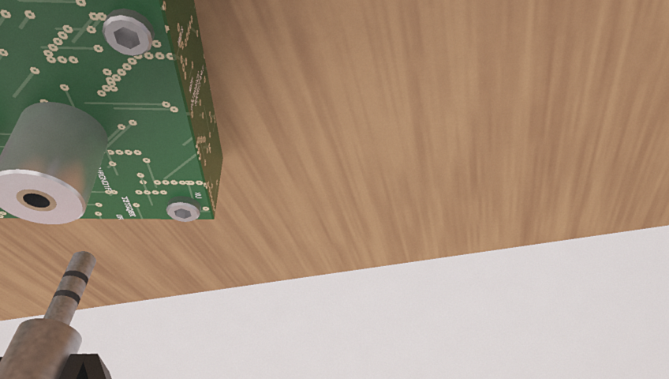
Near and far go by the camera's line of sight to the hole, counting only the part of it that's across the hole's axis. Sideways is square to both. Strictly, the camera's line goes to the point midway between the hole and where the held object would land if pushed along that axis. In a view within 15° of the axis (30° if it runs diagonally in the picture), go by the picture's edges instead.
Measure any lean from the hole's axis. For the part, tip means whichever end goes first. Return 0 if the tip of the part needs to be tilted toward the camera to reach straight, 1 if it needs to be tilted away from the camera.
0
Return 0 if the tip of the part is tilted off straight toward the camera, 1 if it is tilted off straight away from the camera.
1
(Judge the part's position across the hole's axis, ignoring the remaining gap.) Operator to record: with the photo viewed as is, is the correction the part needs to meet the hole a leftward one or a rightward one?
Leftward
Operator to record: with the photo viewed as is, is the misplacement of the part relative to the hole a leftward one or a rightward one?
Rightward
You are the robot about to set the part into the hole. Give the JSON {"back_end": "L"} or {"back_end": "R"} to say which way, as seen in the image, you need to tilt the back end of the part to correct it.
{"back_end": "R"}
